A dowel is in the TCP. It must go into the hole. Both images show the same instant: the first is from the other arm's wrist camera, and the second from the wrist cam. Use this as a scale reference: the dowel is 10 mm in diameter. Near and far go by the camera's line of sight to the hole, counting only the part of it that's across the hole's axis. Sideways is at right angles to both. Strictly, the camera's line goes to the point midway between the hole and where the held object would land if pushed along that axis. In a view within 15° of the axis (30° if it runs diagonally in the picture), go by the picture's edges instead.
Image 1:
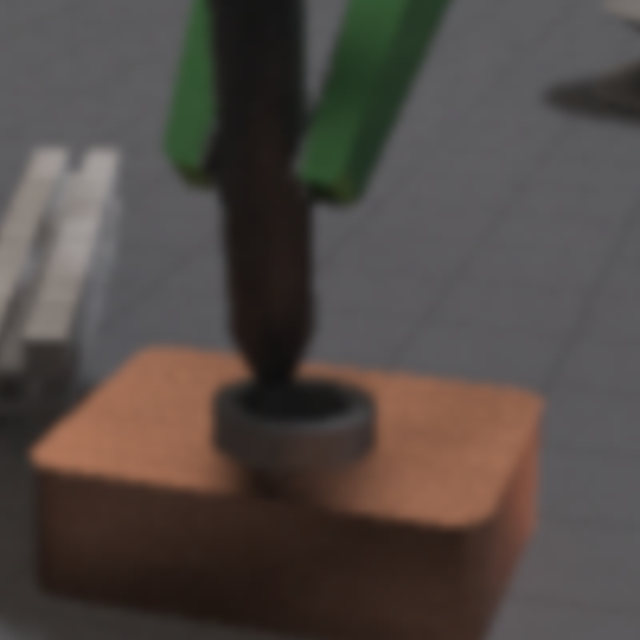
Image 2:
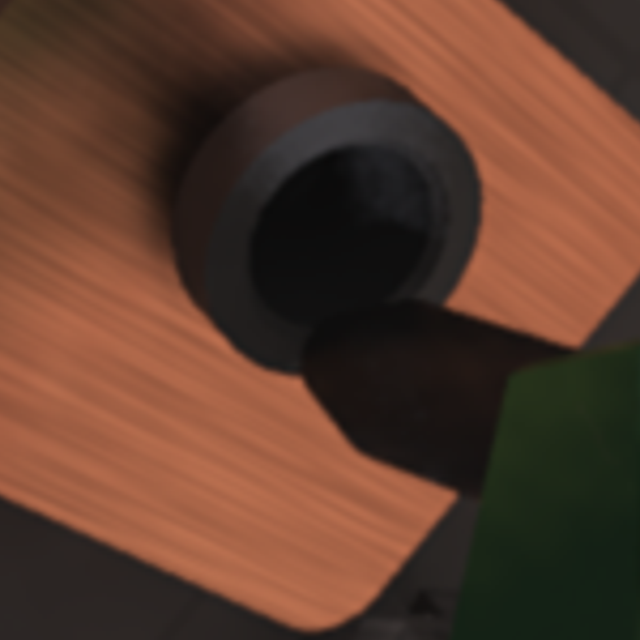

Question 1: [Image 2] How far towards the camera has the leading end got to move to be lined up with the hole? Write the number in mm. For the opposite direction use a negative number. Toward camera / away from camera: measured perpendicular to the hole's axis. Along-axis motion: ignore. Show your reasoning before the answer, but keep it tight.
Image 2: leading end at [337, 358], hole at [348, 243]
Image 1: leading end at [273, 370], hole at [293, 401]
Let g be the gap along the axis, d the offset away from image 2's camera, and s the offset to the right in image 2
s ≈ -5.3 mm
In image 2 it looks 4.4 mm out along the axis: 0.65 g + 0.76 d + 0.02 s = 4.4
In image 1 it looks 3.4 mm out along the axis: 0.94 g + 0.15 d - 0.32 s = 3.4
Solving: g = 1.0 mm, d = 5.1 mm
=> +5.1

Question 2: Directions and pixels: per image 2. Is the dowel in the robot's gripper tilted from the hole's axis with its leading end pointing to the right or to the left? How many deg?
18 degrees left

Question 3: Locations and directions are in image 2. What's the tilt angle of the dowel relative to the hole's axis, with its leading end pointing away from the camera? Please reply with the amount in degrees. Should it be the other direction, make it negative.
+5

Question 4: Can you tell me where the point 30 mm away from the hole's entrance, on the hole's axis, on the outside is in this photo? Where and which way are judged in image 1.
[302, 138]

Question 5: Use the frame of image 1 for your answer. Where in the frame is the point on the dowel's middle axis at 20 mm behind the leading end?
[266, 225]

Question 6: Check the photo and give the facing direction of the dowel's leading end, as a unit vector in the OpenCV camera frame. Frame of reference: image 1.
[0.10, 0.78, 0.61]

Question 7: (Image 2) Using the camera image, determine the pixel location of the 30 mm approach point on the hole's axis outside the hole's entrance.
[626, 520]

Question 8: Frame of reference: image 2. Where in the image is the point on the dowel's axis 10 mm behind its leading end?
[444, 396]

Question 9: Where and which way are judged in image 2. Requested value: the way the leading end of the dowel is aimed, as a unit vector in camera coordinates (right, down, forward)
[-0.70, -0.24, 0.67]

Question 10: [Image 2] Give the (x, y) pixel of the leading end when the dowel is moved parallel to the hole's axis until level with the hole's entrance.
[329, 349]

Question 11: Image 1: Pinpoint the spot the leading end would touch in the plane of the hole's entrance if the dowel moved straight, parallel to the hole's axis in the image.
[273, 379]
